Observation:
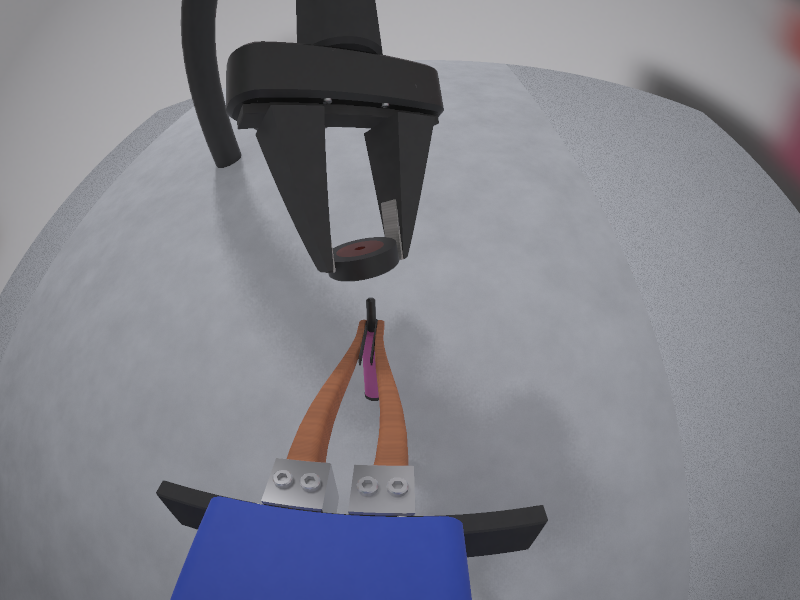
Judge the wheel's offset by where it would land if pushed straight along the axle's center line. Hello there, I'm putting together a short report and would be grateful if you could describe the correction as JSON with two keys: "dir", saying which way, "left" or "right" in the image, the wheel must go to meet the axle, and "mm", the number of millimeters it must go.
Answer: {"dir": "right", "mm": 3.1}

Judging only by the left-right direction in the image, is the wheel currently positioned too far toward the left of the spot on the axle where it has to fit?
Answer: Yes

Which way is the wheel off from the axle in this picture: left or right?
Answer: left

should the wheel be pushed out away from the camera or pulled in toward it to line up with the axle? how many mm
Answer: pulled in toward the camera, 12.0 mm

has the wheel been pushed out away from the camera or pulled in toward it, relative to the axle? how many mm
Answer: pushed out away from the camera, 12.0 mm

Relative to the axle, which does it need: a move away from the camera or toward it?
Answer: toward

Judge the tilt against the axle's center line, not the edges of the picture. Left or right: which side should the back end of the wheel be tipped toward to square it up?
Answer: Right

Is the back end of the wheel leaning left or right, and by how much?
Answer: Left, 10°

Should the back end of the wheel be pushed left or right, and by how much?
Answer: Right, 10°

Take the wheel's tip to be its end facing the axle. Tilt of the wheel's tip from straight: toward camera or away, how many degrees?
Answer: Away, 4°
